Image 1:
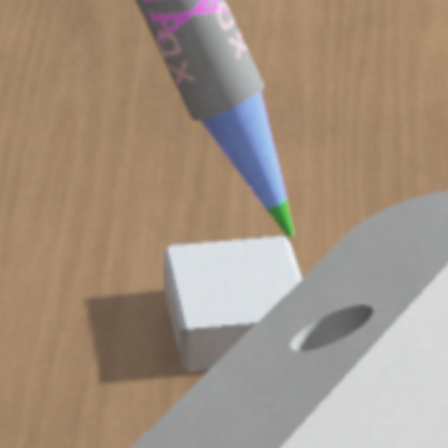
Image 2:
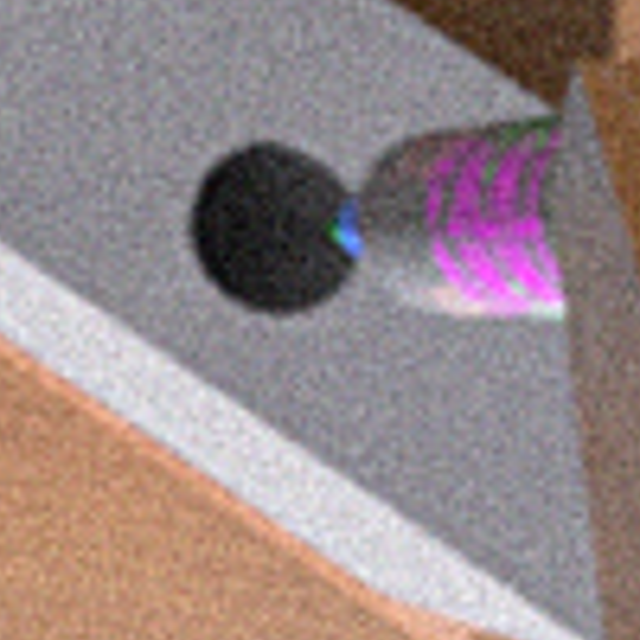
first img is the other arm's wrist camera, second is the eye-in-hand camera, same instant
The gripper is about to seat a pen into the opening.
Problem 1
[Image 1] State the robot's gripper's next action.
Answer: It's lined up and straight, so guide it straight in.
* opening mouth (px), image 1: [332, 327]
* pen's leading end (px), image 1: [290, 235]
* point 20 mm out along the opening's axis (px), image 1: [270, 196]
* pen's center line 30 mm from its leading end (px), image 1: [194, 31]
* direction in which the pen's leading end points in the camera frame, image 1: [0.41, 0.89, 0.22]
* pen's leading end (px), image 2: [338, 227]
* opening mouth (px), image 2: [276, 227]
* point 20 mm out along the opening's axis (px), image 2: [367, 222]
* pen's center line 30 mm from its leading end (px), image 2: [508, 217]
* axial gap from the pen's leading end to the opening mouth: 14 mm
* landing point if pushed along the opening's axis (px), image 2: [277, 230]
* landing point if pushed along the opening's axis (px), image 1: [333, 327]
